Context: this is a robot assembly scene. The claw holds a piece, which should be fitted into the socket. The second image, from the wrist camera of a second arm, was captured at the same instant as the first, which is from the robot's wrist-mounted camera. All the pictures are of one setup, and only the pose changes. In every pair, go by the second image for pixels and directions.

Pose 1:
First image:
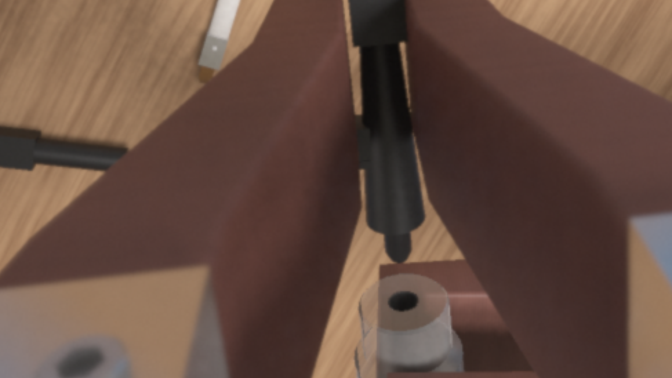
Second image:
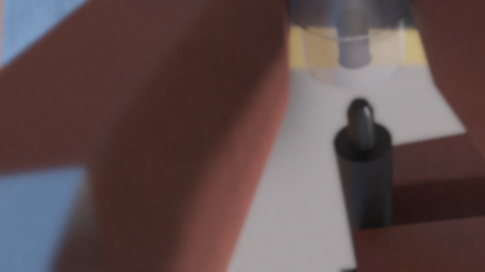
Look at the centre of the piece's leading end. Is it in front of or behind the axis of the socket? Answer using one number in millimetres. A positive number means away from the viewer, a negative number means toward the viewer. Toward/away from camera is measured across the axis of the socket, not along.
0.0

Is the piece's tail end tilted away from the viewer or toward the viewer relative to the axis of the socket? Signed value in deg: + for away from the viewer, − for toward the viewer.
0.0
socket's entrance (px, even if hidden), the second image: (355,58)
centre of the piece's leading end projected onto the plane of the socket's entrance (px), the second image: (355,58)

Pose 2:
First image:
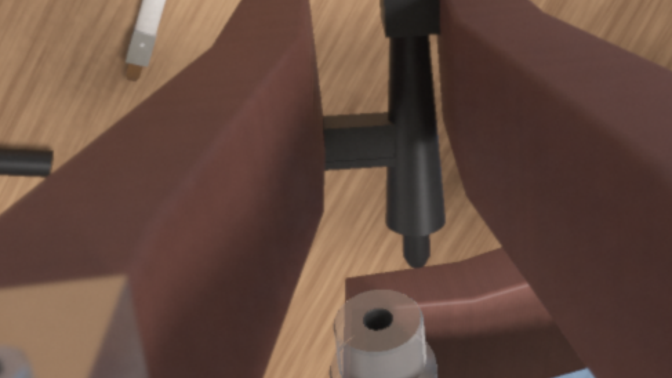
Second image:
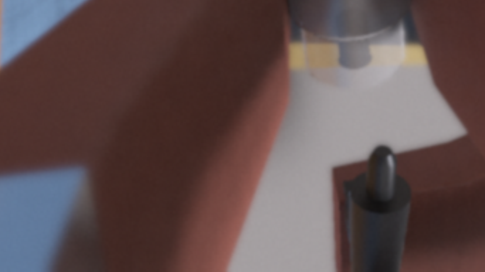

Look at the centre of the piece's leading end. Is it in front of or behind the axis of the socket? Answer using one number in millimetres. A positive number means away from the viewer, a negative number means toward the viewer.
-6.1

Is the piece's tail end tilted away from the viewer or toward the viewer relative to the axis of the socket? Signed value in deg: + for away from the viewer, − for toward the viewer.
-3.6
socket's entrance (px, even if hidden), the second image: (355,58)
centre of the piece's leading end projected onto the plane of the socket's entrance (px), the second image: (377,85)

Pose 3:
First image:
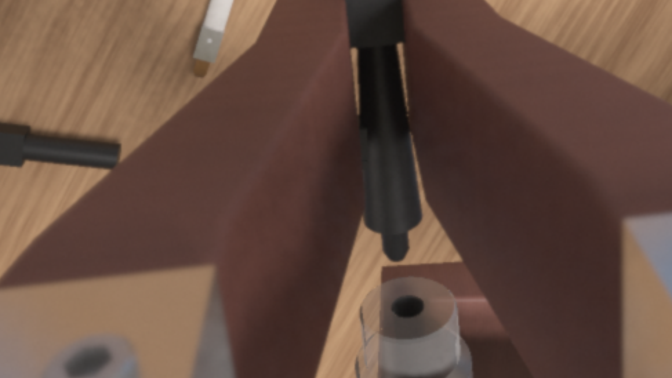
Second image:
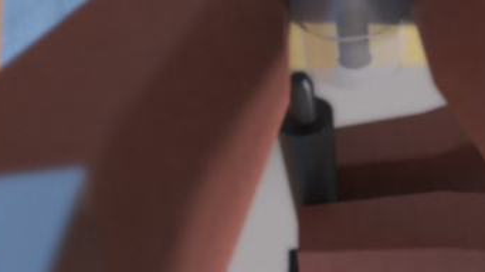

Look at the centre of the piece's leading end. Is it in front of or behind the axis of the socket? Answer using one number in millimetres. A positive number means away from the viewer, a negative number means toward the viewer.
1.0

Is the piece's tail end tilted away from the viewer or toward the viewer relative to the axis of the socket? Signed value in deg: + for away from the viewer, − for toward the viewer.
0.0
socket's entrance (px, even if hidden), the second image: (355,58)
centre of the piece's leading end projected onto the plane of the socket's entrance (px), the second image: (296,61)

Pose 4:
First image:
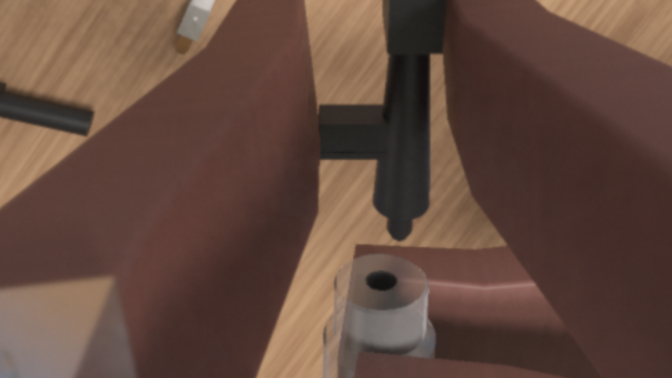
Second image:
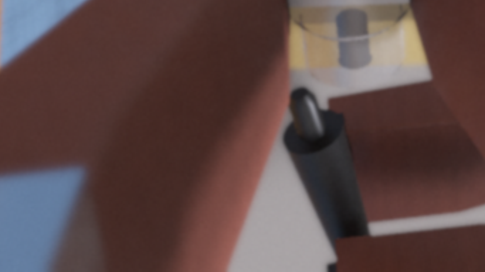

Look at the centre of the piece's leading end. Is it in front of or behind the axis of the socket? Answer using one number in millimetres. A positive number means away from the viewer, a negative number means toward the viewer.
-2.9

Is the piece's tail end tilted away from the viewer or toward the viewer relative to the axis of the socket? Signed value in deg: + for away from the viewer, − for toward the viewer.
0.1
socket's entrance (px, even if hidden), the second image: (355,58)
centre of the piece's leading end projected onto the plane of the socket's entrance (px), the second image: (297,79)
